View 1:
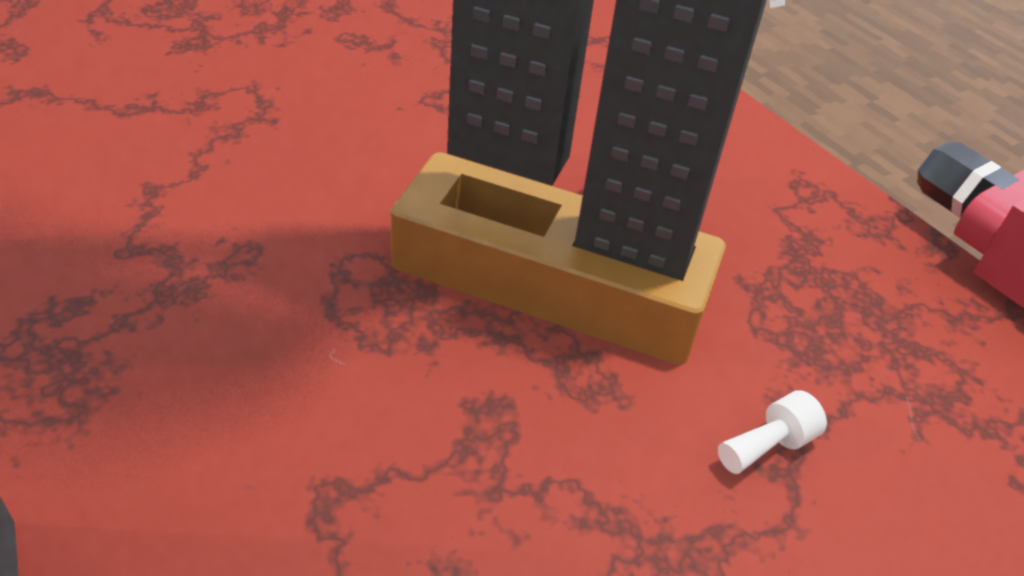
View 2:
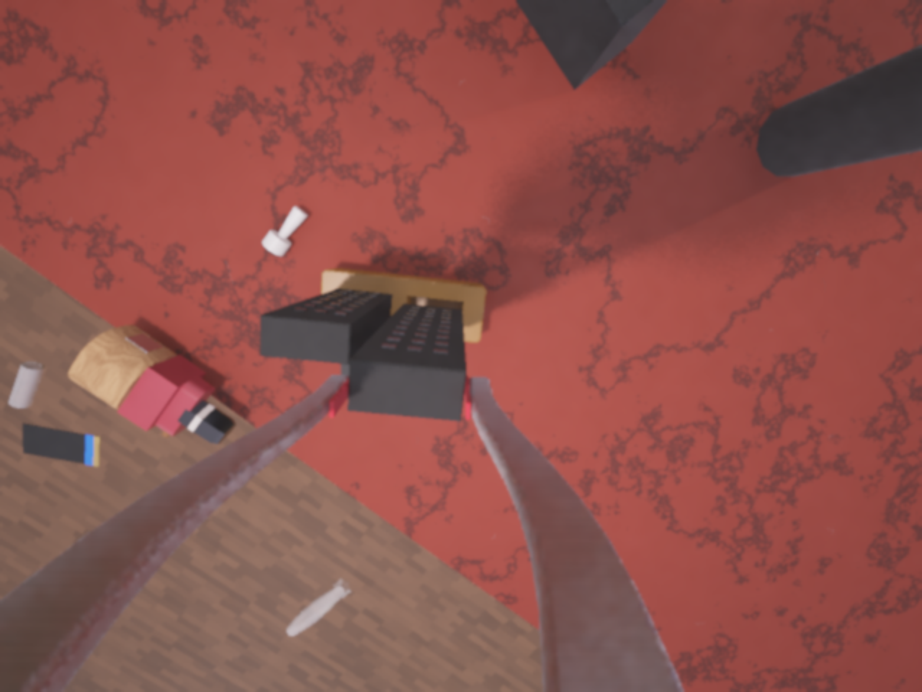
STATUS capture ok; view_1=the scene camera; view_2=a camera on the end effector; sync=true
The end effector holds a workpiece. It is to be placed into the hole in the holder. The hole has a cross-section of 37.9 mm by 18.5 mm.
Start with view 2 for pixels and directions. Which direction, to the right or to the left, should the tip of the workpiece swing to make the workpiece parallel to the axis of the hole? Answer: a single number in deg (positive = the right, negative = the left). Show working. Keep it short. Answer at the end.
Tip at (431, 320)
50 mm back along its center line: (425, 336)
If it were straight, that would be at (426, 336)
The difference has a component of 0.1 px to the left
At about 1.96 px/mm, that's 0.1 / 1.96 = 0.1 mm
Its back end leans asin(0.1 / 50) = 0° that way
Final answer: 0
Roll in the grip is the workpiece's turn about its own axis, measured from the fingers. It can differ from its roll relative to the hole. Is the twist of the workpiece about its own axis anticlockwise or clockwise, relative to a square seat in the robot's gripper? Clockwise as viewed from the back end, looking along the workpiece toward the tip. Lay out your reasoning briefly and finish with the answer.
Across its tip, its midline runs from (403, 317) to (459, 322)
Square in the fingers, that would run from (403, 319) to (460, 320)
So it's rolled about 5° clockwise
Final answer: clockwise
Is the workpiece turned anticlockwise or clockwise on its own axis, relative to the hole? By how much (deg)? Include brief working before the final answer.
Across its tip, its midline runs from (403, 317) to (459, 322)
Matched to the hole, that would run from (403, 317) to (459, 322)
So it's rolled about 0°
Final answer: 0°
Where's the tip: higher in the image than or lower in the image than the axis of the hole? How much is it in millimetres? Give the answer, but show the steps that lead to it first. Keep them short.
Tip at (431, 320), hole at (434, 312)
Gap along the axis ≈ 18.9 mm
Pushed straight in, it lands at (433, 315)
Its miss has a component of 2.9 px toward the bottom of the picture
Scale that way ≈ 1.48 px/mm
Offset = 2.9 / 1.48 = 2.0 mm
Final answer: lower, 2.0 mm
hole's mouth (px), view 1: (501, 204)
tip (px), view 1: (508, 156)
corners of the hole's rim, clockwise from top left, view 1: (461, 173), (562, 204), (544, 237), (439, 203)
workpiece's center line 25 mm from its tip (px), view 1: (514, 91)
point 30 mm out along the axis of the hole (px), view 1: (508, 131)
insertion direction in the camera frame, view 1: [-0.08, 0.71, 0.70]
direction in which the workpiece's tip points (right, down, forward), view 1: [-0.08, 0.71, 0.70]
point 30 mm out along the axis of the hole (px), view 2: (431, 319)
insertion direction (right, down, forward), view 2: [-0.02, -0.22, 0.98]
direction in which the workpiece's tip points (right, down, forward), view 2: [-0.02, -0.22, 0.98]
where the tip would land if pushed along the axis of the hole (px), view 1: (504, 201)
